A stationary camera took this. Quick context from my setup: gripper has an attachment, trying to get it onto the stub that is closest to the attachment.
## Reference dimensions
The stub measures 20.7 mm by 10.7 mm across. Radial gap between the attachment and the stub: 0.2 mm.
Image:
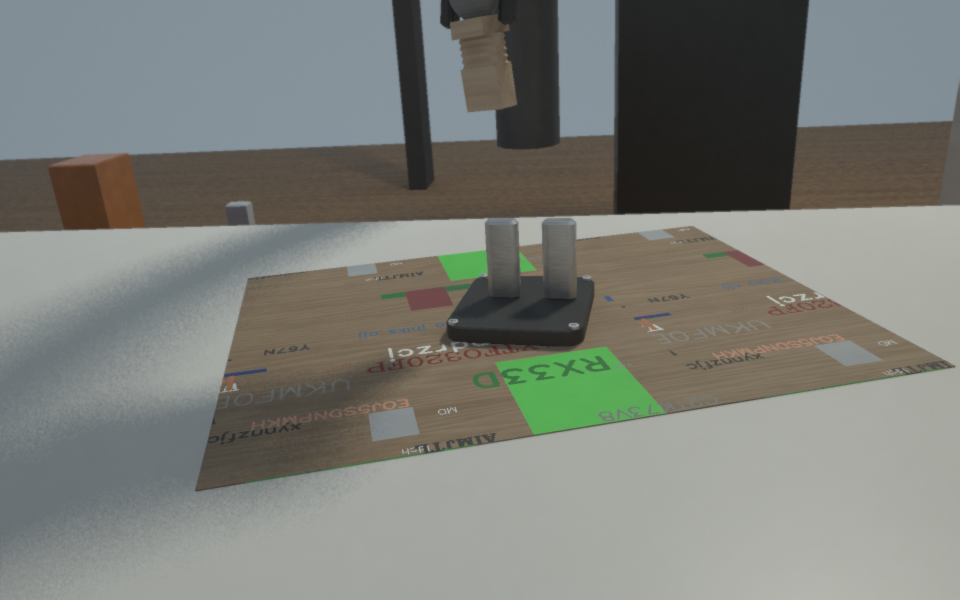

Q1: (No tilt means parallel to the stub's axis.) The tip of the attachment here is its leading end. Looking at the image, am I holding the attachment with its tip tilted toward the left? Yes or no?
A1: No
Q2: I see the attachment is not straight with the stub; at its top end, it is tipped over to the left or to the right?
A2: It is tipped to the left.
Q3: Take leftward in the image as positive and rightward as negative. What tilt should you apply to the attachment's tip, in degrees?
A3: 6°
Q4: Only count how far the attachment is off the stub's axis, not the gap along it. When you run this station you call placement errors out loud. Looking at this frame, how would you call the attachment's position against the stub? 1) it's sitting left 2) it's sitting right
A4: 1
